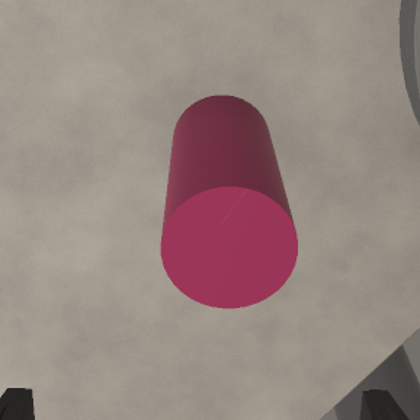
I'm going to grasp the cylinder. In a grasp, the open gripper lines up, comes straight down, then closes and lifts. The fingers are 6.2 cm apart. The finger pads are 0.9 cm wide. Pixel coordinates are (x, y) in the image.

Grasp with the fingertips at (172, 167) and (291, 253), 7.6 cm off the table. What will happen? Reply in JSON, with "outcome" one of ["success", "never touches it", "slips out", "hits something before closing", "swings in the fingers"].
{"outcome": "success"}
